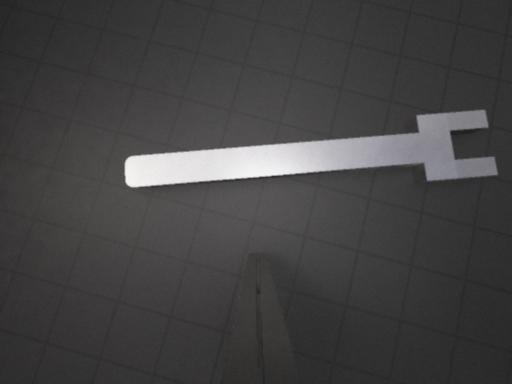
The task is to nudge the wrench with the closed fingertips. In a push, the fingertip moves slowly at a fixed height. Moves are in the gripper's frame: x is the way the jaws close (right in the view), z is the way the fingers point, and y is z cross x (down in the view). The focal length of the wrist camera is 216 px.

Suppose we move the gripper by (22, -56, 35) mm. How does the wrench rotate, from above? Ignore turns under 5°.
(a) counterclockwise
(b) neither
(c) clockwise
c
